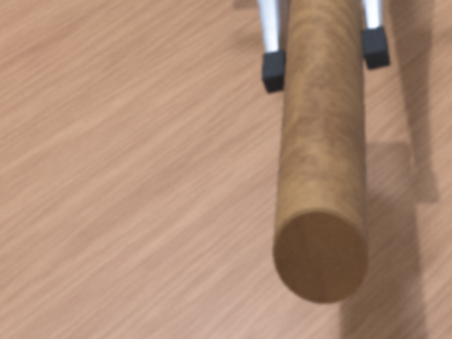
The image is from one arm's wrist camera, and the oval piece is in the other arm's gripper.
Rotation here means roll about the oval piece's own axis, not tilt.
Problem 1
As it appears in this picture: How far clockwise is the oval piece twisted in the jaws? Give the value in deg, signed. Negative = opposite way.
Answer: 11
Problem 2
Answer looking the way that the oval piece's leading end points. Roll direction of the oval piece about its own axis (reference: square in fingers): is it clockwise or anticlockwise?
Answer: anticlockwise
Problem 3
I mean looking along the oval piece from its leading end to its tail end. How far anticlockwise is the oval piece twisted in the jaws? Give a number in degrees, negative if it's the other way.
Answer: -11
